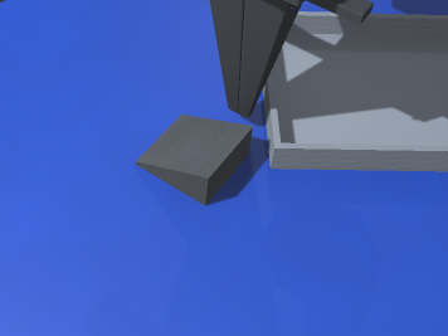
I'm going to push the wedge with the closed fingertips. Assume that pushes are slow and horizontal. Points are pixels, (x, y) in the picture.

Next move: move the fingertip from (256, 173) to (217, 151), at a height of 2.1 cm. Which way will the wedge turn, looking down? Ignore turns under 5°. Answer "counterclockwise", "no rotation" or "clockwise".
no rotation
